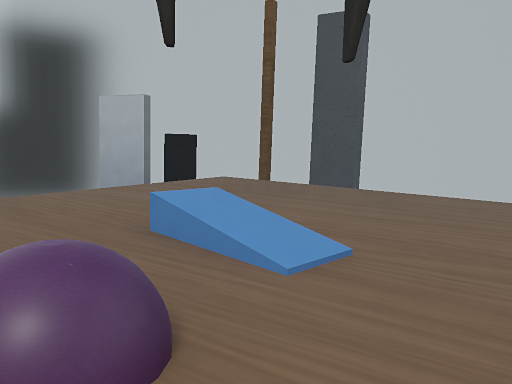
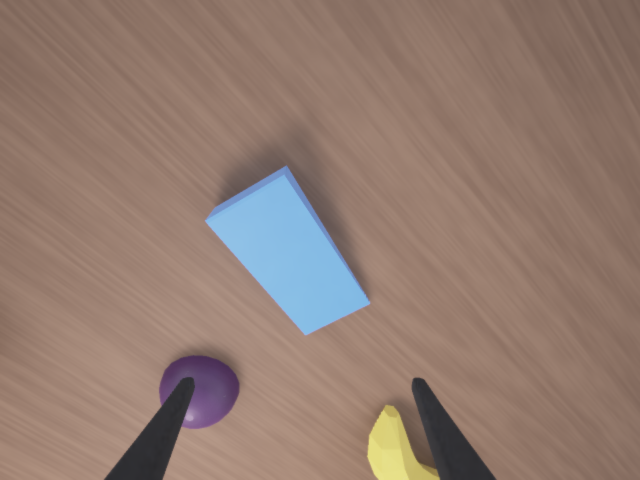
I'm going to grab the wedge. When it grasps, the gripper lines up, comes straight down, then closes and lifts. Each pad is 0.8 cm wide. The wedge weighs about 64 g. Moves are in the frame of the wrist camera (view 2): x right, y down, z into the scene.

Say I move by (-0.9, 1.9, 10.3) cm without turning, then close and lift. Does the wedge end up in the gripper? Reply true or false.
false

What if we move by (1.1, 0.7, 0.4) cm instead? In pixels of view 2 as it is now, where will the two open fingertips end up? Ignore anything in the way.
(225, 394) and (435, 394)

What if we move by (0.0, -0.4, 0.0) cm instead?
(194, 374) and (411, 374)

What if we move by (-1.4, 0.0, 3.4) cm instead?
(189, 356) and (366, 357)

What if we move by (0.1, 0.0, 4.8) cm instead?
(227, 347) and (391, 348)
